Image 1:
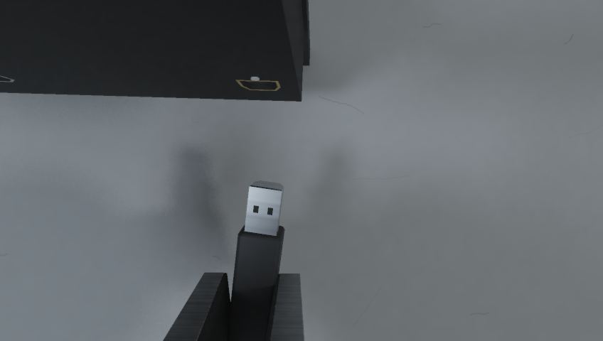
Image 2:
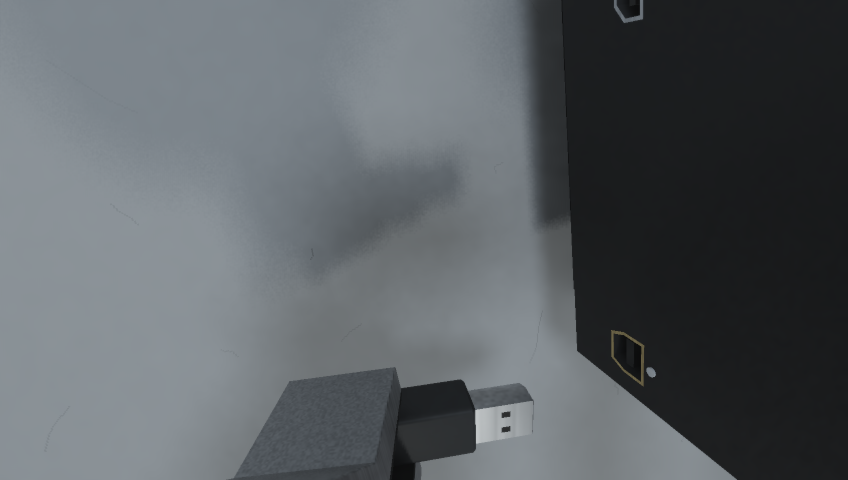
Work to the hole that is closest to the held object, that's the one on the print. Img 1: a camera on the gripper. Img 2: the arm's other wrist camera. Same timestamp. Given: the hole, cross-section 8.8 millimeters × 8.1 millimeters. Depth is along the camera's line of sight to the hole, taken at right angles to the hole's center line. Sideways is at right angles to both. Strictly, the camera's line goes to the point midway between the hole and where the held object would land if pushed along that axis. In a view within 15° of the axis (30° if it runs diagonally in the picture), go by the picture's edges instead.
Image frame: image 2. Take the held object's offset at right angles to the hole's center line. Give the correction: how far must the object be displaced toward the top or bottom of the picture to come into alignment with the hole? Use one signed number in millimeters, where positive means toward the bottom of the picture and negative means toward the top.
-2.1 mm

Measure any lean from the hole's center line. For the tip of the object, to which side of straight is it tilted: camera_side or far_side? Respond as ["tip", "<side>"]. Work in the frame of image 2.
["tip", "camera_side"]

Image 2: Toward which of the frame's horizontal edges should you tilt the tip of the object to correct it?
Toward the top edge

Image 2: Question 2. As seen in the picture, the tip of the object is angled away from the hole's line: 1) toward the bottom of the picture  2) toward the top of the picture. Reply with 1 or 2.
1

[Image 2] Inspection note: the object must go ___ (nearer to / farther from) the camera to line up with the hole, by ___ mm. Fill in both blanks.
Nearer to, 2.1 mm

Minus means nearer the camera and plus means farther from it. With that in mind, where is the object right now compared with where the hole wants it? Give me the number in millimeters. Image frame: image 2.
+2.1 mm
